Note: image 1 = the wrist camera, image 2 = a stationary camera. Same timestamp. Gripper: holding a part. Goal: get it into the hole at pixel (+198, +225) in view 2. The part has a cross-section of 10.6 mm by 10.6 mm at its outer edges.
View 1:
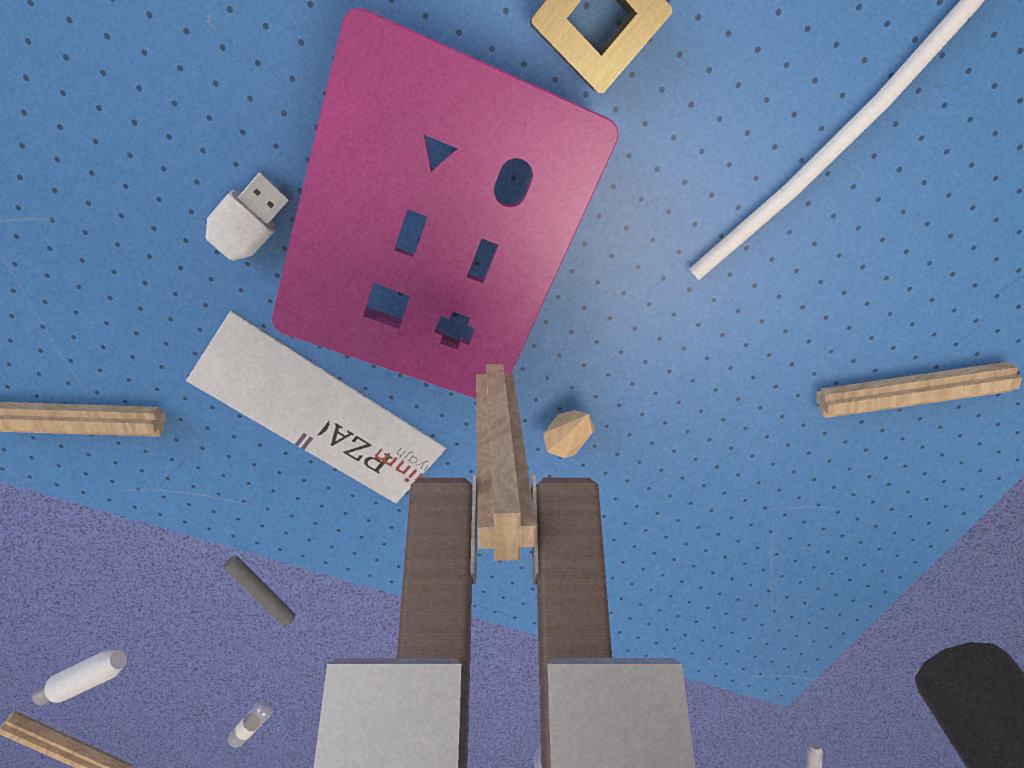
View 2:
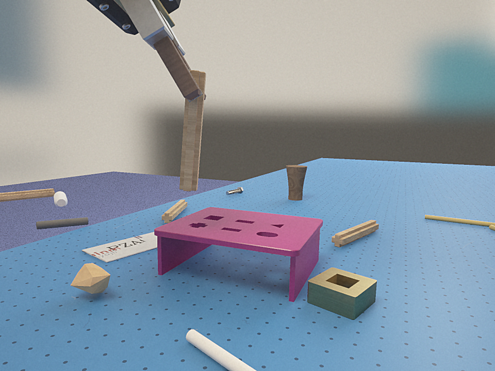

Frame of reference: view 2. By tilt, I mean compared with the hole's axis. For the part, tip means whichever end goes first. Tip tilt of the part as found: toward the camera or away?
As found, the tip is tilted 2° away from the camera.
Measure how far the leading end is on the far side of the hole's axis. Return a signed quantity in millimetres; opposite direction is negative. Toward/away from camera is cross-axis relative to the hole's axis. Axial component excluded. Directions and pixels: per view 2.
-11.8
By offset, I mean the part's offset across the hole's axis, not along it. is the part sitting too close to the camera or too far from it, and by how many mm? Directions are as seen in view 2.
too close to the camera, 11.8 mm
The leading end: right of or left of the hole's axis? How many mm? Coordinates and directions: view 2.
left, 6.2 mm
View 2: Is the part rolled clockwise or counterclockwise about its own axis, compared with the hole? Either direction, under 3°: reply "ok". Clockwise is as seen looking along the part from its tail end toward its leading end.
counterclockwise
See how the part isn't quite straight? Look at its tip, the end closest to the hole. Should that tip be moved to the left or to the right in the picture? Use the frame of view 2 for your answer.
Right
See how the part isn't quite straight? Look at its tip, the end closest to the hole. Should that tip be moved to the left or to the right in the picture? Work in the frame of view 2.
Right
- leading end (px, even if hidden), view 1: [494, 381]
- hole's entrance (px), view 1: [455, 330]
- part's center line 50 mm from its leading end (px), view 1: [502, 475]
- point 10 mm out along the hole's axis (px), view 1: [453, 343]
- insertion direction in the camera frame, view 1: [-0.02, -0.48, 0.88]
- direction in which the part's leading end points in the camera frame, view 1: [-0.05, -0.41, 0.91]
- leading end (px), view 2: [188, 189]
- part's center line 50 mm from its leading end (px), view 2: [194, 108]
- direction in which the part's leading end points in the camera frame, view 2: [-0.10, 0.98, 0.18]
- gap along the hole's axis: 26.2 mm
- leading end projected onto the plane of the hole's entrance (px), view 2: [188, 230]
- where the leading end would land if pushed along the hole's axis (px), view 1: [494, 342]
